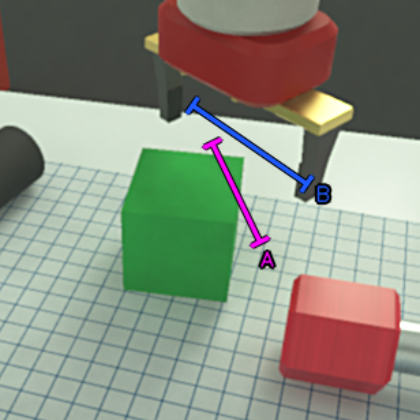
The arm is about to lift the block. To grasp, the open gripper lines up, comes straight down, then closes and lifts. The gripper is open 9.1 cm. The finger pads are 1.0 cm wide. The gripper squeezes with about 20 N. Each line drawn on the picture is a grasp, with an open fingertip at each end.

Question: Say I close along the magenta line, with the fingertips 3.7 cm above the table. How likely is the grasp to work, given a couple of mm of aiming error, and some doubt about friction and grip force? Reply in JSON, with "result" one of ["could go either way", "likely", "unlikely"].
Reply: {"result": "unlikely"}
